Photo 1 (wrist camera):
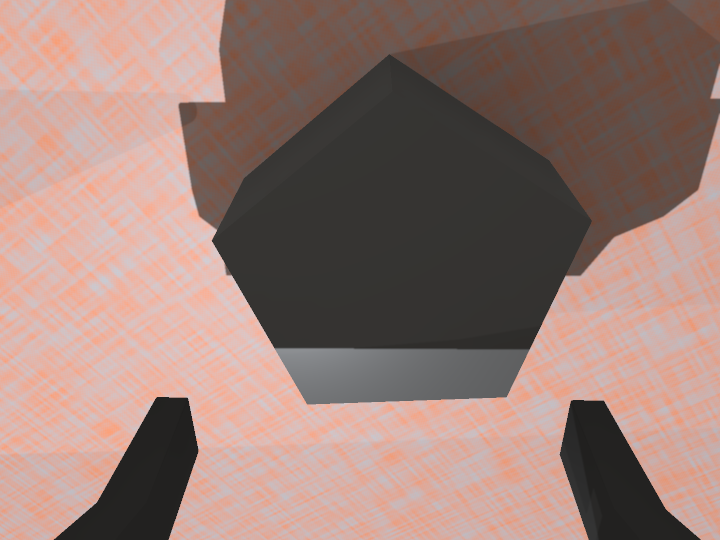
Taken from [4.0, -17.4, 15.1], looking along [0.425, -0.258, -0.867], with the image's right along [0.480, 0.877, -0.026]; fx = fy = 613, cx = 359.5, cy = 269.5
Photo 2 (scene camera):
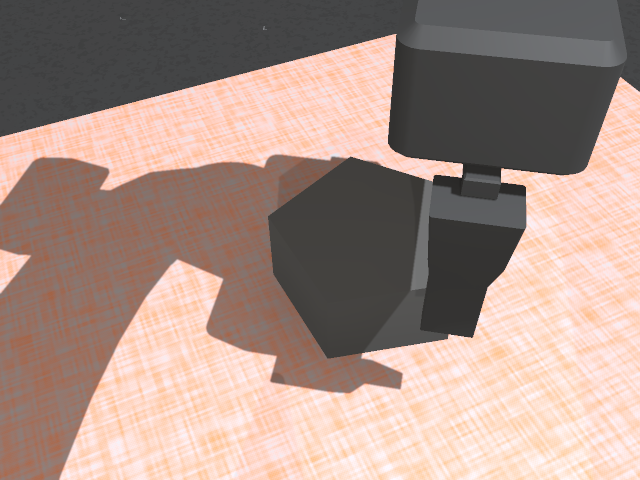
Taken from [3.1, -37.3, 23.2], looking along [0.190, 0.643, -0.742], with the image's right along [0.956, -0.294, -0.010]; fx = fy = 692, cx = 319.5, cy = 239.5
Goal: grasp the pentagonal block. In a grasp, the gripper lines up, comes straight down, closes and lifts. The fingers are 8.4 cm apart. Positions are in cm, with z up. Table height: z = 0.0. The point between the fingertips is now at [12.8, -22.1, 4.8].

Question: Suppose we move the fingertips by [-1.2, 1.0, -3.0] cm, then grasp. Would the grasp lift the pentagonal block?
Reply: Yes
